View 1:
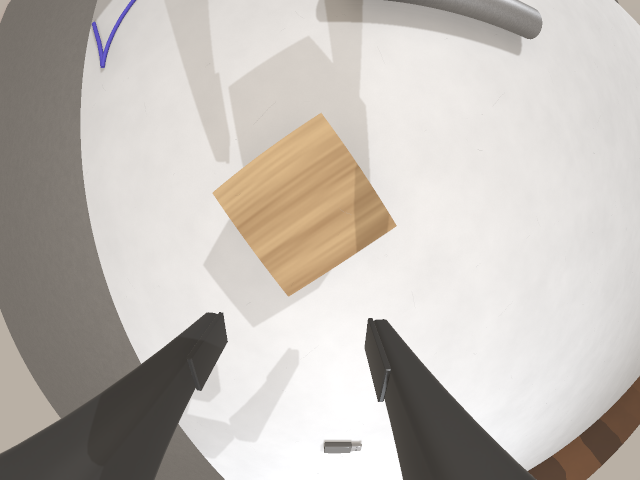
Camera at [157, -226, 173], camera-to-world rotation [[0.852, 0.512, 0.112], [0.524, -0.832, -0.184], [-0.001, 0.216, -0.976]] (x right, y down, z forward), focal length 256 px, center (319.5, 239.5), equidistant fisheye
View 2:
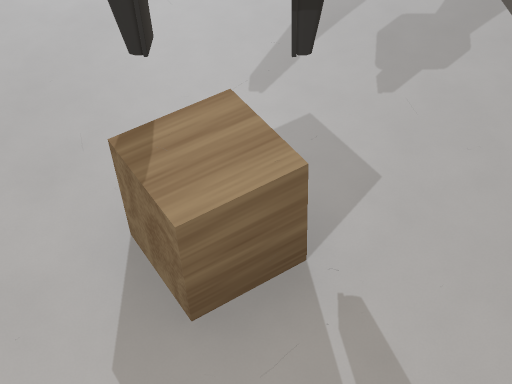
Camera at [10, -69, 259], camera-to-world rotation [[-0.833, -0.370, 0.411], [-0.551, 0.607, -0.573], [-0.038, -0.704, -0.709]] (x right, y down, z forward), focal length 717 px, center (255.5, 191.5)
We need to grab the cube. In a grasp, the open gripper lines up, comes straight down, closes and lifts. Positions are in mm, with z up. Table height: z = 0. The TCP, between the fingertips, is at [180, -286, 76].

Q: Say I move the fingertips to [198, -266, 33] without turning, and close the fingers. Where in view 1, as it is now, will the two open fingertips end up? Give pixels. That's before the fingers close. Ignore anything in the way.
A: [289, 279] and [396, 280]

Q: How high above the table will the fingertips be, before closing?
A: 33 mm

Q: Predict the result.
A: A finger hits the cube on the way in.
